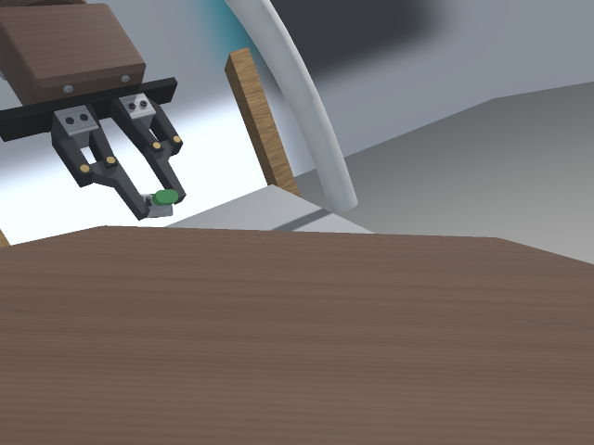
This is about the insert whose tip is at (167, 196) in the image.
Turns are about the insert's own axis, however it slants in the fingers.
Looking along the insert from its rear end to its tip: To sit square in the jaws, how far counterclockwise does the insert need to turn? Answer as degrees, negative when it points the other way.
-21

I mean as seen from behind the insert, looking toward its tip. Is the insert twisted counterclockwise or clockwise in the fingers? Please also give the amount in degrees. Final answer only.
Counterclockwise, 21°
